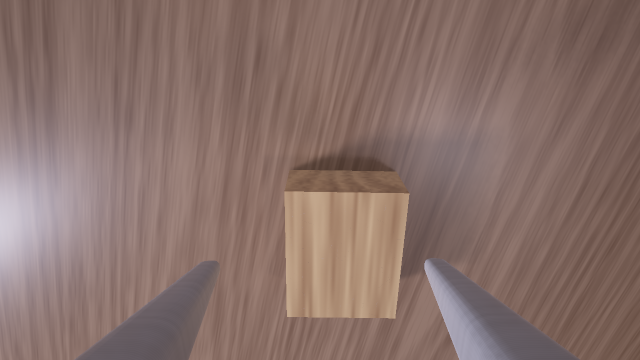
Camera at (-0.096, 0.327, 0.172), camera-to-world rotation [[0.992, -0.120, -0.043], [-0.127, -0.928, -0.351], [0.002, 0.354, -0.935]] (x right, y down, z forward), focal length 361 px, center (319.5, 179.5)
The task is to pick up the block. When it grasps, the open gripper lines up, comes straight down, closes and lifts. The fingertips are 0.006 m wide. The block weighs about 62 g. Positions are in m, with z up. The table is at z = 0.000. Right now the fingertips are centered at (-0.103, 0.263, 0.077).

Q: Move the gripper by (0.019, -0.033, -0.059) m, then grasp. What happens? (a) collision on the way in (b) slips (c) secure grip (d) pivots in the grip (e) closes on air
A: a

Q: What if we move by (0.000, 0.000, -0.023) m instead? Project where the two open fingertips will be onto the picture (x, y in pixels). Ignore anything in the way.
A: (236, 230) and (407, 228)

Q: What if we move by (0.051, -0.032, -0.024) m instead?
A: (380, 285) and (540, 284)

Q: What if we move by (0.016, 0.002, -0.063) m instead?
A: (287, 181) and (422, 179)

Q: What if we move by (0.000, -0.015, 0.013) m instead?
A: (220, 339) and (438, 337)
